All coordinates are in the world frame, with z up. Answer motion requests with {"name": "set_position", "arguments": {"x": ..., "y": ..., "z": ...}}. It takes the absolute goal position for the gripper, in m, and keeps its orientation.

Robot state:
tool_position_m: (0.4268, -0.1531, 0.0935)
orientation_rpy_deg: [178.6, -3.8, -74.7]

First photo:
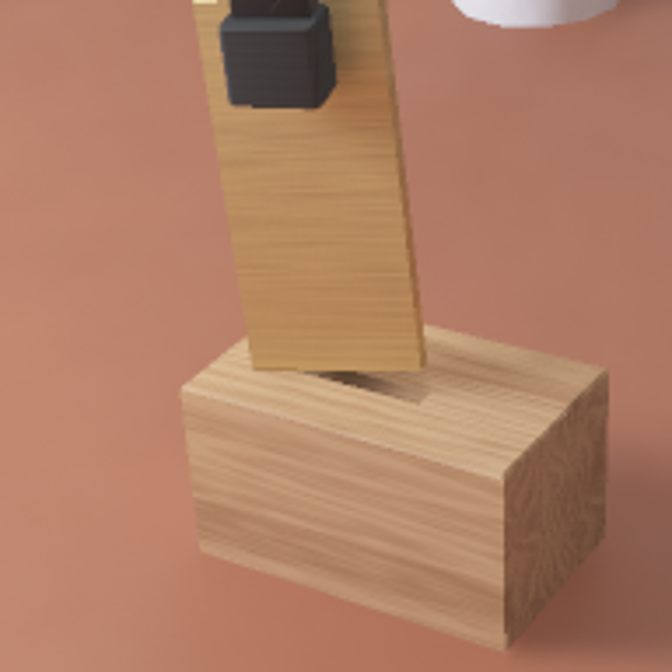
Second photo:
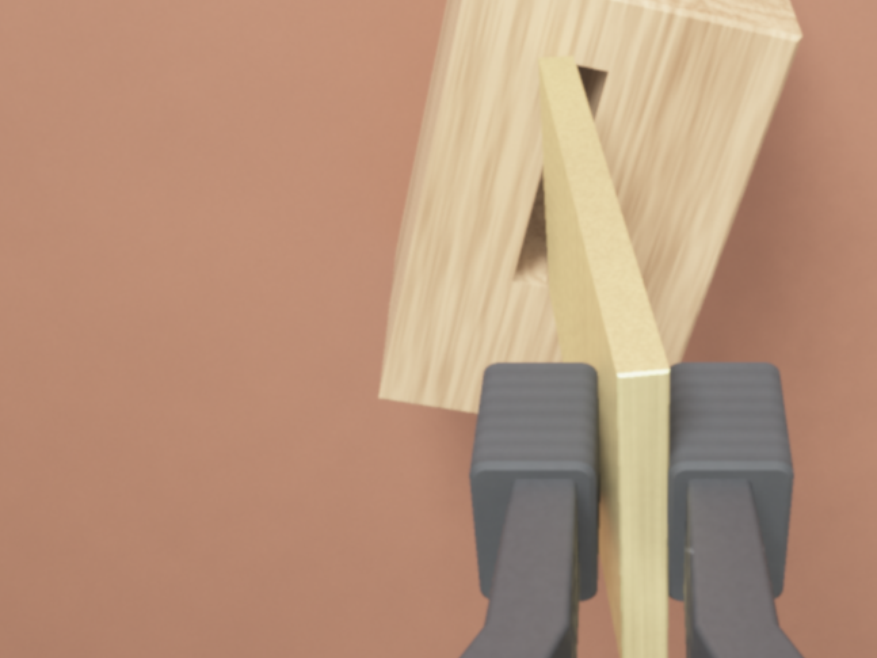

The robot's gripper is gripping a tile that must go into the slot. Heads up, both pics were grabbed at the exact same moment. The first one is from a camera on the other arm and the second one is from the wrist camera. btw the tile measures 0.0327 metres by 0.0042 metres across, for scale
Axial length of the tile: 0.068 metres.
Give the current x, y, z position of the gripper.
(0.4268, -0.1531, 0.0935)
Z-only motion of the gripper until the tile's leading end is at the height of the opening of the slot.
{"name": "set_position", "arguments": {"x": 0.4268, "y": -0.1531, "z": 0.0916}}
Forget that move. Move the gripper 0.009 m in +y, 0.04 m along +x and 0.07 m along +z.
{"name": "set_position", "arguments": {"x": 0.4668, "y": -0.1441, "z": 0.1635}}
